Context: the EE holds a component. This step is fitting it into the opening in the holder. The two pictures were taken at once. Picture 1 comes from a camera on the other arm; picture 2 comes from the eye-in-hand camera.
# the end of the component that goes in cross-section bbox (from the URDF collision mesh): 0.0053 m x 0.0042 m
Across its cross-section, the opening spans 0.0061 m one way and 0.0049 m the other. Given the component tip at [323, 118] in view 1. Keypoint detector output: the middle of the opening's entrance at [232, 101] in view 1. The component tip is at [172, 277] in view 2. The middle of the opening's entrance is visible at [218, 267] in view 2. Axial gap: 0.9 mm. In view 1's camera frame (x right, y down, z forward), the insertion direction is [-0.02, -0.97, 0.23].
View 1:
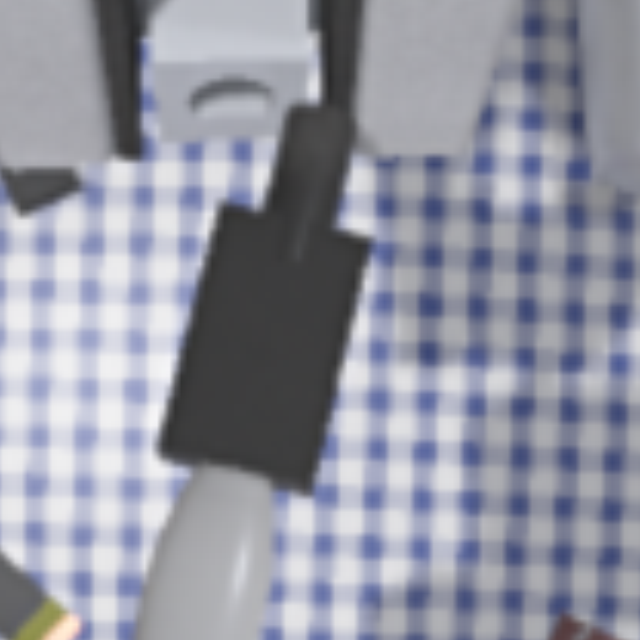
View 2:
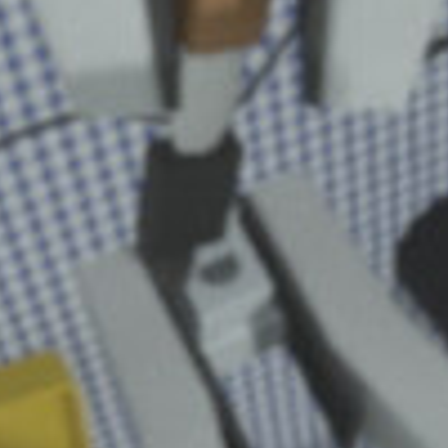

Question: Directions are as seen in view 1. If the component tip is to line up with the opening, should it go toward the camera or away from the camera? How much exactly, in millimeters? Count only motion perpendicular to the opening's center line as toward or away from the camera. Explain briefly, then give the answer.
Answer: View 1: tip at [323, 118], opening at [232, 101]
View 2: tip at [172, 277], opening at [218, 267]
Let g be the gap along the axis, d the offset away from view 1's camera, and s the offset to the right in view 1
s ≈ 6.3 mm
In view 1 it looks 1.3 mm out along the axis: 0.85 g + 0.53 d - 0.02 s = 1.3
In view 2 it looks -0.8 mm out along the axis: 0.4 g + 0.84 d - 0.36 s = -0.8
Solving: g = 0.8 mm, d = 1.3 mm
Answer: Toward, 1.3 mm
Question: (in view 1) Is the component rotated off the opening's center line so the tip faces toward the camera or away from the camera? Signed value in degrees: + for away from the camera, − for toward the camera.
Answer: -8
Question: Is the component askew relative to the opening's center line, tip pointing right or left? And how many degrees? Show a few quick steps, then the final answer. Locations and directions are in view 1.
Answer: Tip at [323, 118]
30 mm back along its center line: [220, 529]
If it were straight, that would be at [344, 527]
The difference has a component of 124.5 px left
At about 15.35 px/mm, that's 124.5 / 15.35 = 8.1 mm
Its back end leans asin(8.1 / 30) = 16° that way, so its tip points right
Answer: Right, 16°
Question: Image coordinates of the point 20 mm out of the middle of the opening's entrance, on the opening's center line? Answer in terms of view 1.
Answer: [240, 363]
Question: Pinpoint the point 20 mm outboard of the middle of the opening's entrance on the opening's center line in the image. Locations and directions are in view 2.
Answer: [211, 200]
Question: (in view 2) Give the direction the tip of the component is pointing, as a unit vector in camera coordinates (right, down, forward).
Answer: [-0.14, 0.48, 0.86]
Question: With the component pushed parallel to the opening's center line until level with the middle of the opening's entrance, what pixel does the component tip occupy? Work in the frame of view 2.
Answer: [172, 280]
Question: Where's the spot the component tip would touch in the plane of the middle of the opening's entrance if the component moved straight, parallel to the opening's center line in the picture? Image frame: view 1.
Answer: [322, 107]
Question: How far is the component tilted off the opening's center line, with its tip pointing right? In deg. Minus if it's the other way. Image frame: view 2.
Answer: -12
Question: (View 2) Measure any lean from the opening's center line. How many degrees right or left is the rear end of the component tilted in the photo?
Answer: 12° right.
